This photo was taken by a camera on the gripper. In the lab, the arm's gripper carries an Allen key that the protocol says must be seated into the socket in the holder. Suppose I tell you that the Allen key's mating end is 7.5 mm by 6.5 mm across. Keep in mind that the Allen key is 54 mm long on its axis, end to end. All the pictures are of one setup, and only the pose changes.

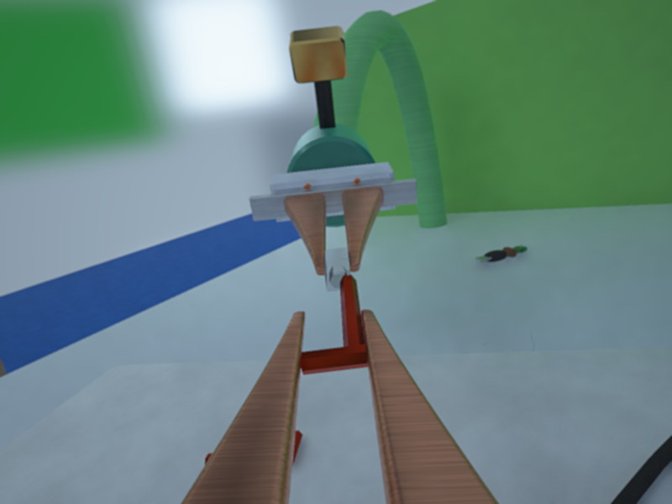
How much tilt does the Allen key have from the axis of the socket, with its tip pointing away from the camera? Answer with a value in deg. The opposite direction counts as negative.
1
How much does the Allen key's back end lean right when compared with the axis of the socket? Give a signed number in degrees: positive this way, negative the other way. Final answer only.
0
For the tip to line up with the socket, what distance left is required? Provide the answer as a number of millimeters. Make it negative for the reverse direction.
4.2
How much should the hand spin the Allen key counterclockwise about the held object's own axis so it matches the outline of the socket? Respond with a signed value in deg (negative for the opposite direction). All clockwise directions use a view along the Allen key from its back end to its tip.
-1

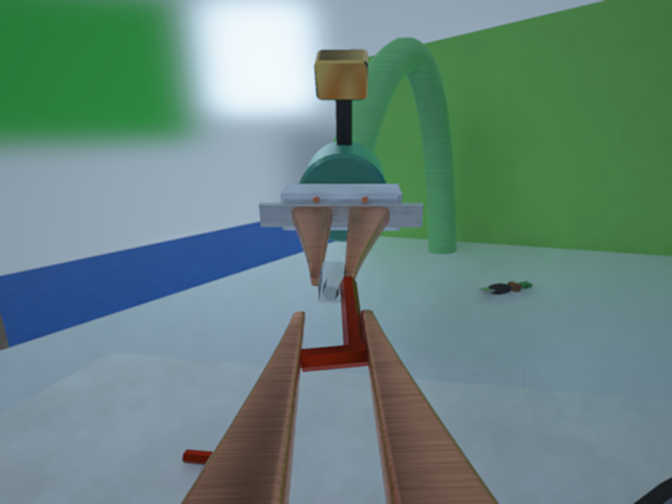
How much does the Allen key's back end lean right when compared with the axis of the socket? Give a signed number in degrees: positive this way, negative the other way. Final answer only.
4
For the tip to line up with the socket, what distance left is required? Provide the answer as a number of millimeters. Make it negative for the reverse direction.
7.4
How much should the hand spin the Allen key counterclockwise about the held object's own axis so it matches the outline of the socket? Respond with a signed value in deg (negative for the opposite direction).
-4

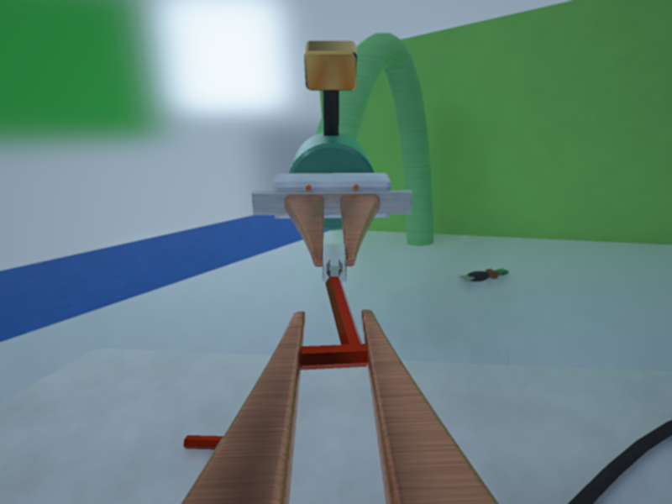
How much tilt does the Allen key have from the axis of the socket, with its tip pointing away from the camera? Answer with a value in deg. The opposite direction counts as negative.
-1
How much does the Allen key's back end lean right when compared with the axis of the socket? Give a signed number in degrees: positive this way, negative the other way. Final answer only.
7
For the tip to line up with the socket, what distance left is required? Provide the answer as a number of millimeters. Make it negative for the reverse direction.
-0.7
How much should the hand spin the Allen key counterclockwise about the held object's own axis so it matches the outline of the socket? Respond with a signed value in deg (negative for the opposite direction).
4

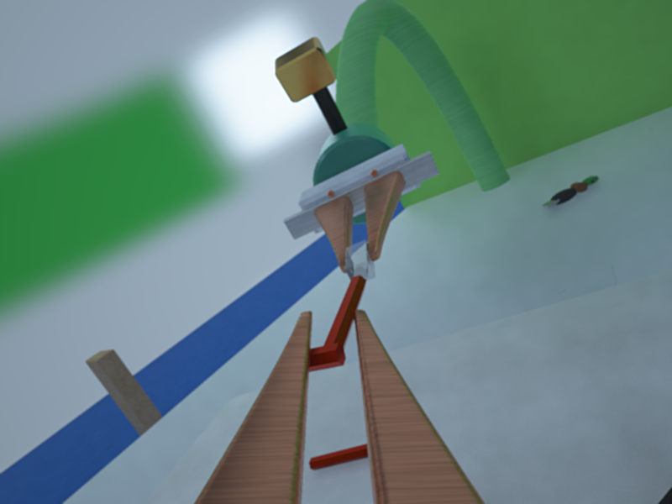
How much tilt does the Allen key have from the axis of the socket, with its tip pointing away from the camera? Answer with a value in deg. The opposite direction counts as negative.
1
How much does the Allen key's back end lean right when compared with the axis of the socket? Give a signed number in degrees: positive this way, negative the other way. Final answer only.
-11
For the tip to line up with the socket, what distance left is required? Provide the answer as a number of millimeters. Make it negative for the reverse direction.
-0.5
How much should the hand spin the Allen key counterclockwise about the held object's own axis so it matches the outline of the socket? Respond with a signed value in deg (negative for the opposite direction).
3

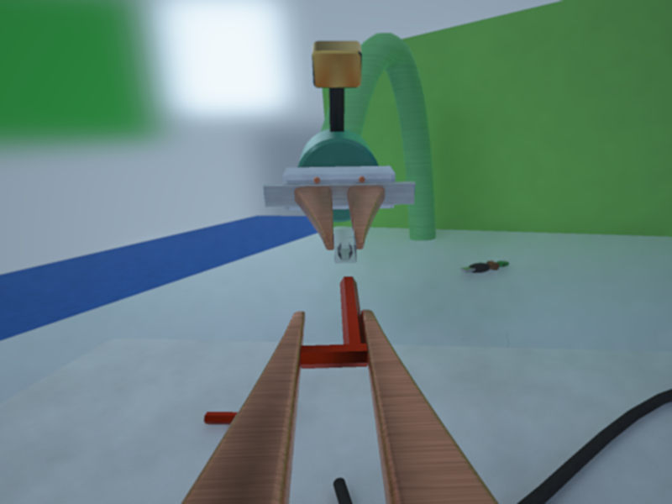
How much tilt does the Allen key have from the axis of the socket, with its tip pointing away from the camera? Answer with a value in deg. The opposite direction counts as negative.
0
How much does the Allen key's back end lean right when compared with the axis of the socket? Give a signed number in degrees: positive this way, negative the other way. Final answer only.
0
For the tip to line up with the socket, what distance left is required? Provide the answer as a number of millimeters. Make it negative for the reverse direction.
0.0
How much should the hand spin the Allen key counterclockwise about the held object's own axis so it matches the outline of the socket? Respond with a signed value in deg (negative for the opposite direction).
0

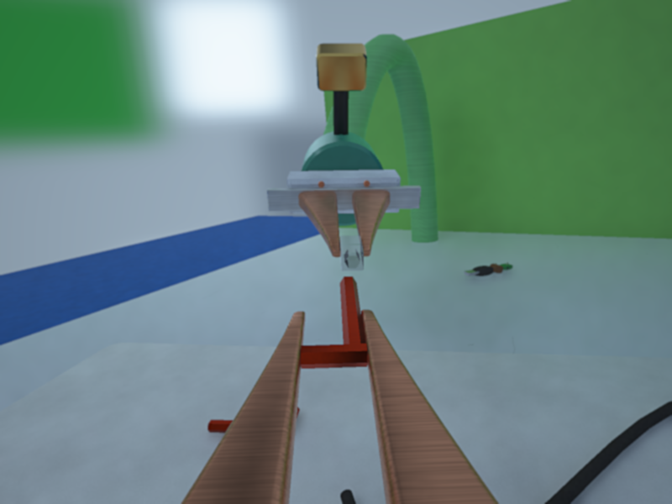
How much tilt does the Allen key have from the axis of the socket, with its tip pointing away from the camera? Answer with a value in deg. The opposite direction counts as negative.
0
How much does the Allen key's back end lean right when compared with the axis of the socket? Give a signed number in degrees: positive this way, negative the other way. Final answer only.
0
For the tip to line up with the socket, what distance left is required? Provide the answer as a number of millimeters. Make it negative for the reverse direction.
-3.1
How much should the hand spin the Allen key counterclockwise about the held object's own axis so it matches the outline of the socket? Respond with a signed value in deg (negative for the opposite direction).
0

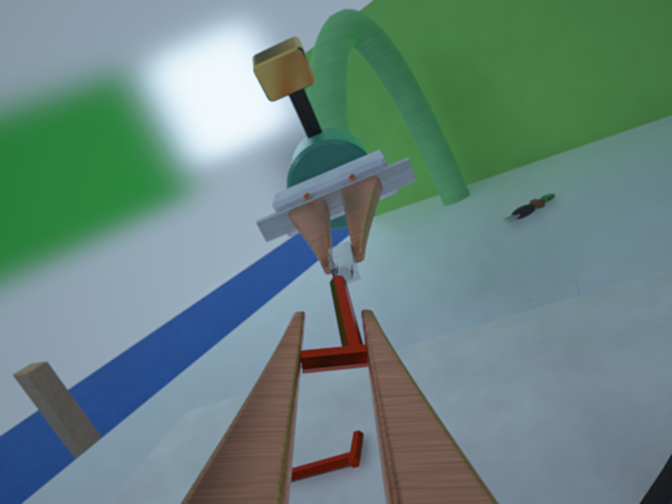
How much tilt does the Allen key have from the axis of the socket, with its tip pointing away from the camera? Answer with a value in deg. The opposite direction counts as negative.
-1
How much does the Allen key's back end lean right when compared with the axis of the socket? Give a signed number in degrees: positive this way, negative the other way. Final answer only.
4
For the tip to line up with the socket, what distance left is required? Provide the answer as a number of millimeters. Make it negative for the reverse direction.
-3.7
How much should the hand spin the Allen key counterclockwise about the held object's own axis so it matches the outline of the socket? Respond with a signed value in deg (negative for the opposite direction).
21

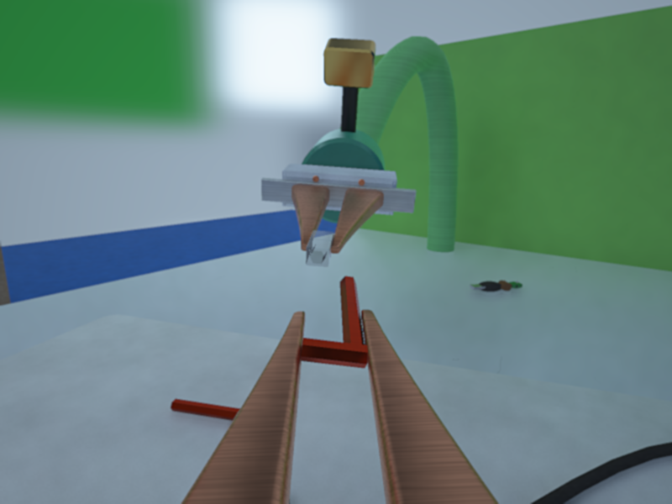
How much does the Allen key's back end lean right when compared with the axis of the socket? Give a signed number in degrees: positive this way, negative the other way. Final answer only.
6
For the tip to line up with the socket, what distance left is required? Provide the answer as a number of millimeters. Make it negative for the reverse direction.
16.5
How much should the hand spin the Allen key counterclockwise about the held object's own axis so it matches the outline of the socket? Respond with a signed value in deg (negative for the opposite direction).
6
